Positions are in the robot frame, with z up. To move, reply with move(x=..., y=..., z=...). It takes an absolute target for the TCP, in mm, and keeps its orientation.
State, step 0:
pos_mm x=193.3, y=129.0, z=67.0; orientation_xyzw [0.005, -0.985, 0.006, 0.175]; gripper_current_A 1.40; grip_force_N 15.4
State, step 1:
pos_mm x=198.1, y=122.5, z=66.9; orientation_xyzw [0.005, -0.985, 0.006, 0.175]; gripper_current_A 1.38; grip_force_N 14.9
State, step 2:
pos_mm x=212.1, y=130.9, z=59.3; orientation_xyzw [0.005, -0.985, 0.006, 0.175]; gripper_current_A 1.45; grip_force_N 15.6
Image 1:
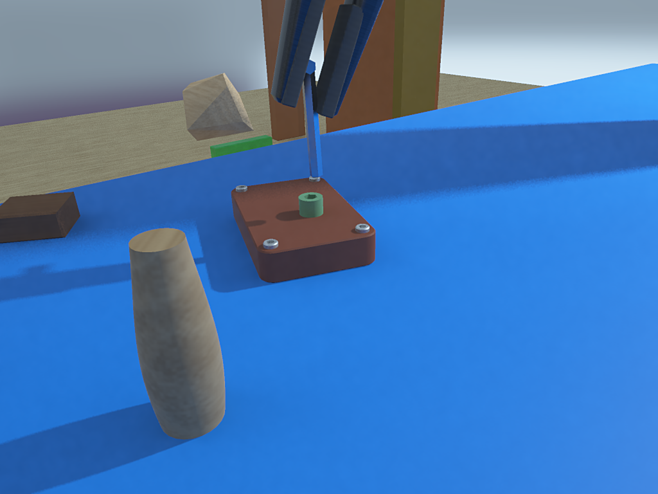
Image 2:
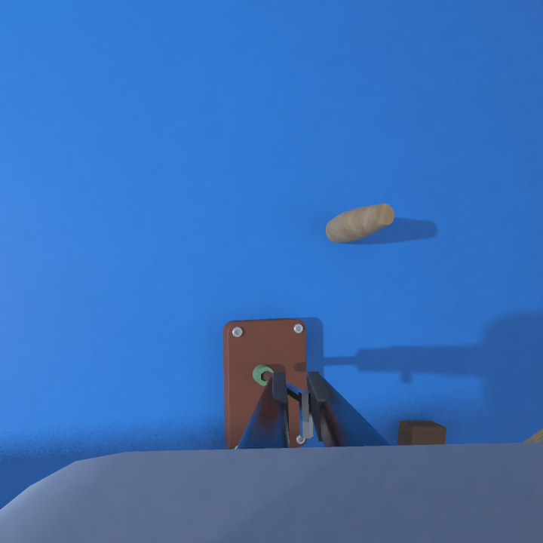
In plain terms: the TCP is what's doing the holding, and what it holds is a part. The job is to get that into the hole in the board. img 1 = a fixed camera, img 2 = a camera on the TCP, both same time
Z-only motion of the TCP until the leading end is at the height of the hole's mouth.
move(x=212.1, y=130.9, z=49.3)
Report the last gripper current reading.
1.45 A
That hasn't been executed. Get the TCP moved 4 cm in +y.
move(x=212.1, y=170.9, z=59.3)
